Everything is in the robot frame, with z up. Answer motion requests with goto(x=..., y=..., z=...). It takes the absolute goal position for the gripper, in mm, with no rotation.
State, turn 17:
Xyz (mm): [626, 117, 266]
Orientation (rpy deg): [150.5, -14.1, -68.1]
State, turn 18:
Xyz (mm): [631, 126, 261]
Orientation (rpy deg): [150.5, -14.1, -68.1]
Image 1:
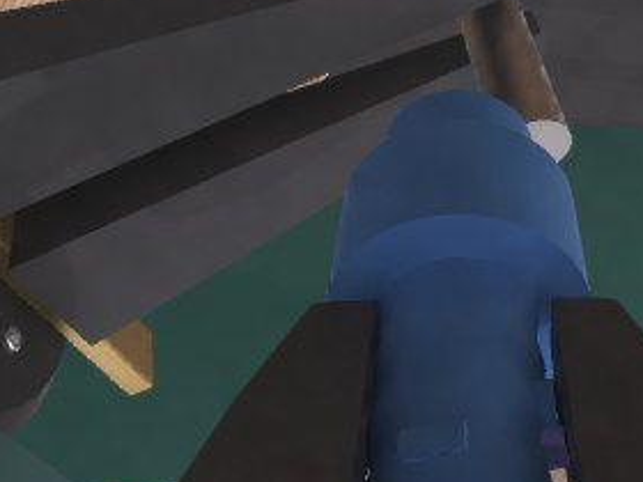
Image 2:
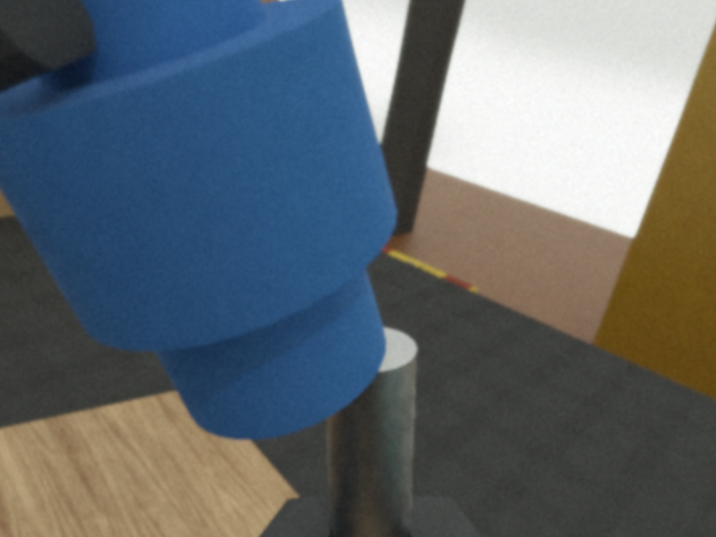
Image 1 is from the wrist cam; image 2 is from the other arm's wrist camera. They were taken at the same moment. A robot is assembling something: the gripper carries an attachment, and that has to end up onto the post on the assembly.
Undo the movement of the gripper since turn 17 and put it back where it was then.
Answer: goto(x=626, y=117, z=266)
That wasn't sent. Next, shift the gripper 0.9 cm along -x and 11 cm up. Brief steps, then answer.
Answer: Now at [631, 126, 261]
Move by [-9, 0, 110]
x: 631 - 9 = 622
y: 126 + 0 = 126
z: 261 + 110 = 371
=> goto(x=622, y=126, z=371)
